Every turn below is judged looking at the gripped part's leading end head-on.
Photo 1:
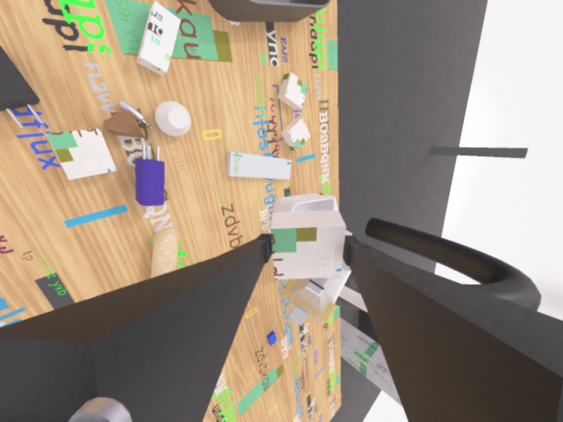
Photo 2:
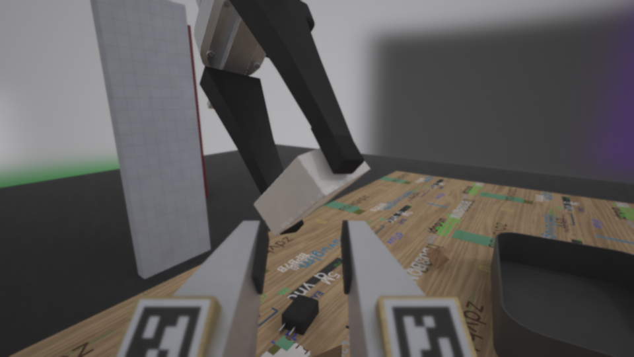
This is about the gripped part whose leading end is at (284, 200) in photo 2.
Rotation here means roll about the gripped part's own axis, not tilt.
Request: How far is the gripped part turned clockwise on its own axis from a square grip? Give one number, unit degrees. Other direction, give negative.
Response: +6
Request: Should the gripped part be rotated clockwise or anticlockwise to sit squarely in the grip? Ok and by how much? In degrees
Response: anticlockwise, 6°
